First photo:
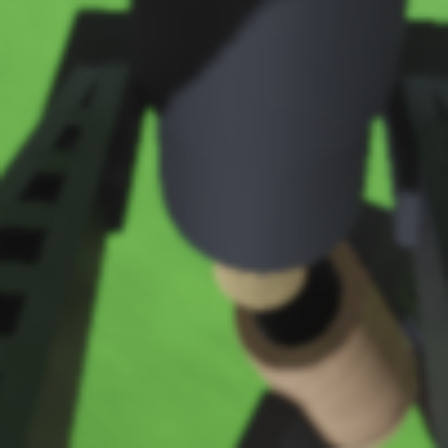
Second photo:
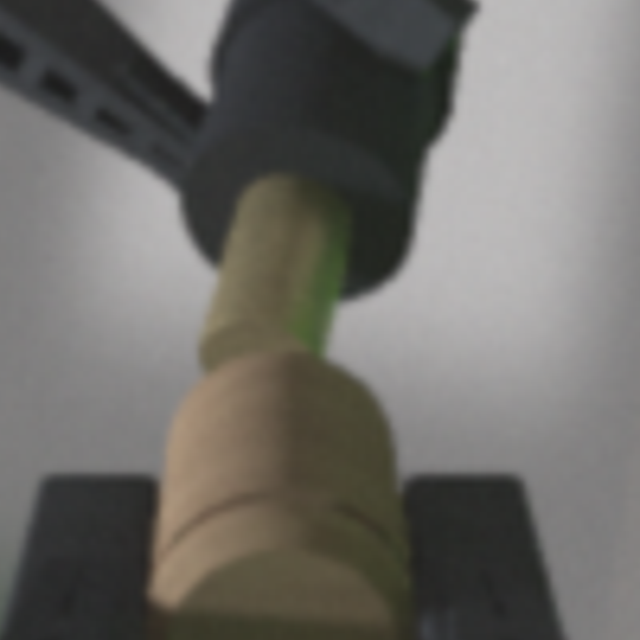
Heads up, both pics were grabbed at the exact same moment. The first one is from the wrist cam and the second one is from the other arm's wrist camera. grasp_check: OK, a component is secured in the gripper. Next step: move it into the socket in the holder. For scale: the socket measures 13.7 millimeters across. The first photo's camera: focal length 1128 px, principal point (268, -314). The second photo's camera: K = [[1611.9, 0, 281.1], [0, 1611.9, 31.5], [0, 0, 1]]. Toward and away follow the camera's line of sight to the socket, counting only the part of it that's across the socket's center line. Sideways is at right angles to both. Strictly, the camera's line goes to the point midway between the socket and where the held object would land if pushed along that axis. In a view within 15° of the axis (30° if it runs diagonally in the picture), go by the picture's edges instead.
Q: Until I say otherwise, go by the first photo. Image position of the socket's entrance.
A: (297, 297)
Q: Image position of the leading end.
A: (259, 262)
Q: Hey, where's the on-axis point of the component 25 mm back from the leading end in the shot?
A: (263, 160)
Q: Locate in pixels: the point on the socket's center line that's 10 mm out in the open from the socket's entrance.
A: (274, 263)
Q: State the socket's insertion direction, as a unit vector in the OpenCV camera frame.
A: [0.35, 0.78, 0.52]
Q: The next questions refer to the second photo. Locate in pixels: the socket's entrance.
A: (281, 451)
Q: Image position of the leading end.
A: (258, 365)
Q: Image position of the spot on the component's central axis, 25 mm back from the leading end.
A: (299, 206)
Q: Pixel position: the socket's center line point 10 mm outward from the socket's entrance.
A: (281, 399)
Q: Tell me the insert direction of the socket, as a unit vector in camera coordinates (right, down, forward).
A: [0.00, 0.28, -0.96]
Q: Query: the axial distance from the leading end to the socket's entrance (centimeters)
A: 1.51 cm
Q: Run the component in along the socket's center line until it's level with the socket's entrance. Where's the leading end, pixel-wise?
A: (256, 441)
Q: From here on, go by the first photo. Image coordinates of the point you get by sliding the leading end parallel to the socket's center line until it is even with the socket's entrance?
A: (295, 315)
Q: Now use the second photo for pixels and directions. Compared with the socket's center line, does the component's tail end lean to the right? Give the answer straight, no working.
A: yes
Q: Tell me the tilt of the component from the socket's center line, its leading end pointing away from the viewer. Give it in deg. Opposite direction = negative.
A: +20
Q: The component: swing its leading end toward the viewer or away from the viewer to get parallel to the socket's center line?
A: toward
